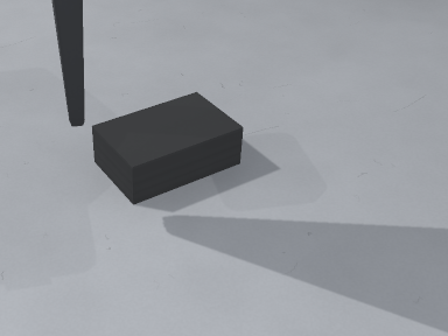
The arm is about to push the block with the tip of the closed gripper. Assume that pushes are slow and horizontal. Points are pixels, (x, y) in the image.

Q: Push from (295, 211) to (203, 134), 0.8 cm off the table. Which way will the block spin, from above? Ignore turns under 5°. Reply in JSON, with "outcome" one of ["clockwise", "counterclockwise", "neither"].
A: {"outcome": "counterclockwise"}
